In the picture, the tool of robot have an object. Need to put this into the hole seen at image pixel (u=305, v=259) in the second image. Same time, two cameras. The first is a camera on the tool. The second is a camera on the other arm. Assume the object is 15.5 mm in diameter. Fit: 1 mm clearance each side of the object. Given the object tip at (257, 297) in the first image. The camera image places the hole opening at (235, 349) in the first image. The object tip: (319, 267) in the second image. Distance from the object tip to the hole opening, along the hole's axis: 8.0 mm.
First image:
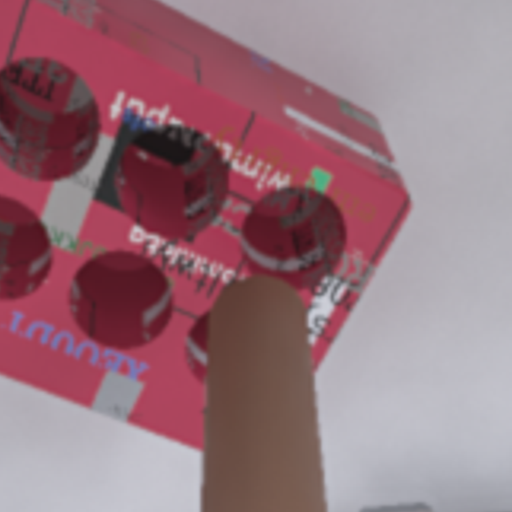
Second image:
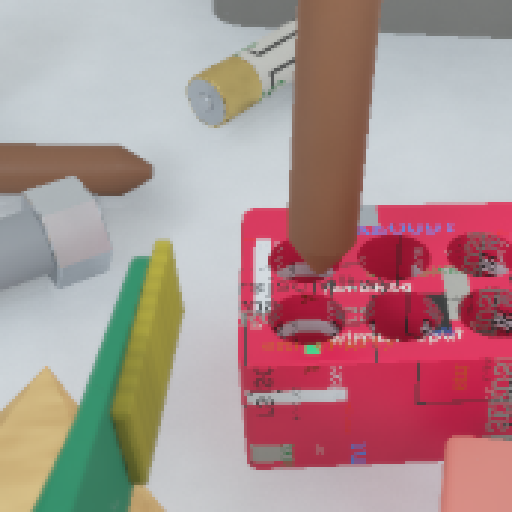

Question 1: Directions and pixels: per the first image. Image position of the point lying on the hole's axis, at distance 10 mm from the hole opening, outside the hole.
(238, 379)
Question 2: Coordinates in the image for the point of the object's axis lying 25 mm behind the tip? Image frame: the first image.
(259, 373)
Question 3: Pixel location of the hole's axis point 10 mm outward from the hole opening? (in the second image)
(304, 225)
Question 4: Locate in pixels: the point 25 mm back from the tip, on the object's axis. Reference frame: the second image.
(326, 173)
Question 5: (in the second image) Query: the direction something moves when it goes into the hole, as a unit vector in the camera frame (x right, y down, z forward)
[-0.03, 0.74, 0.67]
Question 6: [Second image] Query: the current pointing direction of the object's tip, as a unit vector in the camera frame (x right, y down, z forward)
[-0.10, 0.74, 0.66]
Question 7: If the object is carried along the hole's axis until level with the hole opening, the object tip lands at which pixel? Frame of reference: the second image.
(320, 295)
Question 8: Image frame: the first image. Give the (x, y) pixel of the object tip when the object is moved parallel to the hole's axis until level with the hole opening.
(254, 275)
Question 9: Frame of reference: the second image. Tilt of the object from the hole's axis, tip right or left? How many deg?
4 degrees left
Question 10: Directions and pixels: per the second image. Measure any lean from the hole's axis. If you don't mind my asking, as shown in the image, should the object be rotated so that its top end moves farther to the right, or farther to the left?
Its top end should move 4° farther to the left.
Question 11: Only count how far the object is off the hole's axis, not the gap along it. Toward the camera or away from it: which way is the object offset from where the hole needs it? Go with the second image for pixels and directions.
Toward
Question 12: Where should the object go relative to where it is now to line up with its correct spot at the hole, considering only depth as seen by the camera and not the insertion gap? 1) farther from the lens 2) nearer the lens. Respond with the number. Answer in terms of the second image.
1
